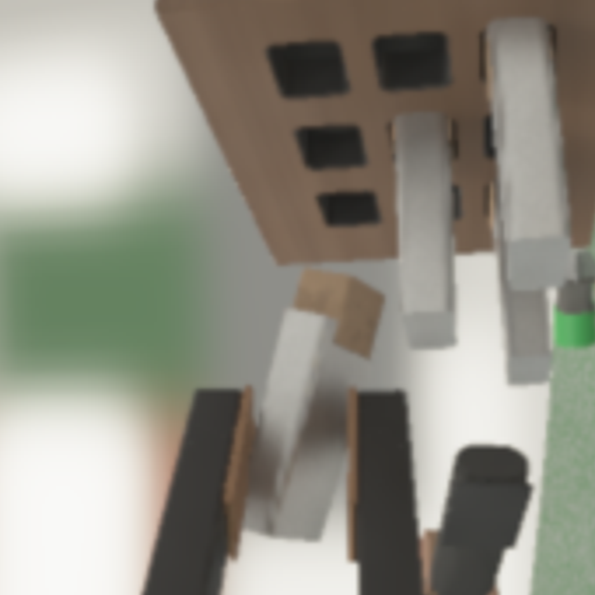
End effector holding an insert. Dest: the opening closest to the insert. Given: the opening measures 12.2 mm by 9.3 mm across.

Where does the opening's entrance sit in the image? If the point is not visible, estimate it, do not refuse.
(331, 148)
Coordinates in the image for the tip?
(345, 282)
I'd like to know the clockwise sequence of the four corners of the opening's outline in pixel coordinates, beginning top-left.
(293, 128), (357, 124), (367, 166), (308, 170)
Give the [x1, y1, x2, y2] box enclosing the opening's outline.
[293, 124, 367, 170]
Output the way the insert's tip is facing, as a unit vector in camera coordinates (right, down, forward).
[0.25, -0.94, 0.24]
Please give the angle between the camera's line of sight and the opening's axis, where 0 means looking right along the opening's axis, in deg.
58.8°
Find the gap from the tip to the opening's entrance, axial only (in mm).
22 mm
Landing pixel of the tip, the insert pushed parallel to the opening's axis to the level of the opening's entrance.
(346, 150)
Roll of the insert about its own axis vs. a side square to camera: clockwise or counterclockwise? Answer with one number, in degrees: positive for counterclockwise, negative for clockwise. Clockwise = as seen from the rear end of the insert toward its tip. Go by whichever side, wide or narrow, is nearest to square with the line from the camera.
30.7
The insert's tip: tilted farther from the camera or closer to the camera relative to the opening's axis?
closer
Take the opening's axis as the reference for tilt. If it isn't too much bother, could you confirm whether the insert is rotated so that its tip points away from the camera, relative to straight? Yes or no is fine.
No
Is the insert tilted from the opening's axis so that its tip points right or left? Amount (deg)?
right, 14.4°
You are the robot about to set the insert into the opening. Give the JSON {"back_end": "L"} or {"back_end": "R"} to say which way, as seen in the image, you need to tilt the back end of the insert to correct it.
{"back_end": "R"}
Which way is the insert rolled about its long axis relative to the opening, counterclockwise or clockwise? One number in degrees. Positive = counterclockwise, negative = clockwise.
18.3
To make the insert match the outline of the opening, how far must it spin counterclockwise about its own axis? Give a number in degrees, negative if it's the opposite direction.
-18.3
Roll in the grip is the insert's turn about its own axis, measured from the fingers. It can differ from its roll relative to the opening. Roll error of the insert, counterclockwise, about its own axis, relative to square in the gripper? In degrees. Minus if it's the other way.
27.6
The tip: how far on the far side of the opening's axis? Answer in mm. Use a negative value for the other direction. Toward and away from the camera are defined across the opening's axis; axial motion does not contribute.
0
